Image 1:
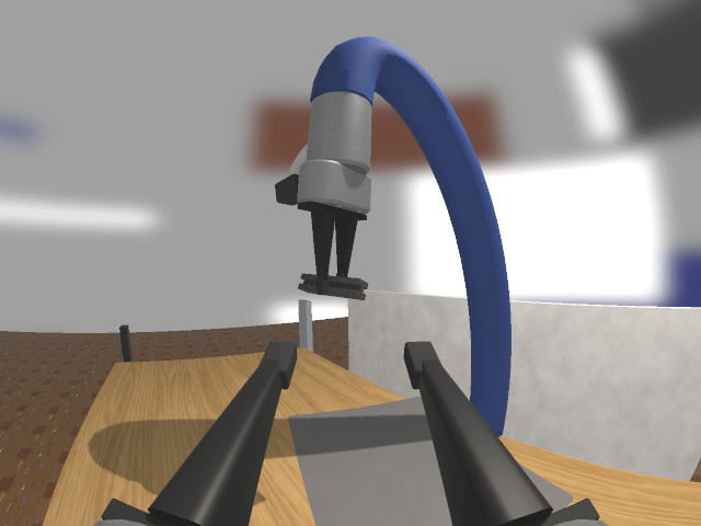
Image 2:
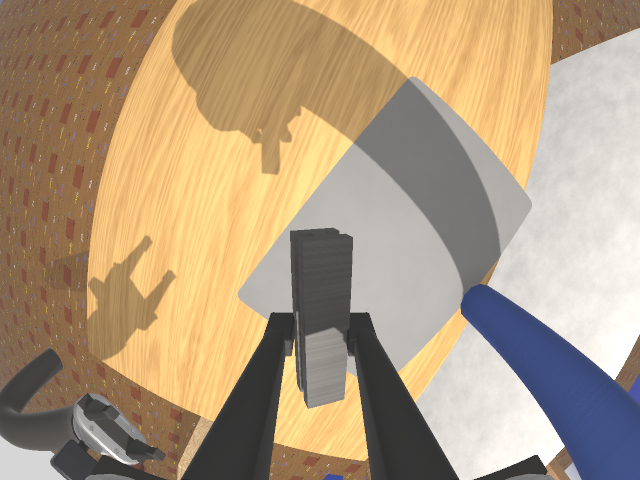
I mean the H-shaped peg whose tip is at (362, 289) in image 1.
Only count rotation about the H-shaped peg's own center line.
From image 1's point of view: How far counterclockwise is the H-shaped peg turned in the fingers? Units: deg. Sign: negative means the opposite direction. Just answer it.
-20
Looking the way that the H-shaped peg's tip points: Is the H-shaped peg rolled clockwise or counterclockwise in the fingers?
counterclockwise
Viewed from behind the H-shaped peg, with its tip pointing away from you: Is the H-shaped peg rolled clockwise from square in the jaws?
no
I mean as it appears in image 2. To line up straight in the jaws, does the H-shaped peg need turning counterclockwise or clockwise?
clockwise
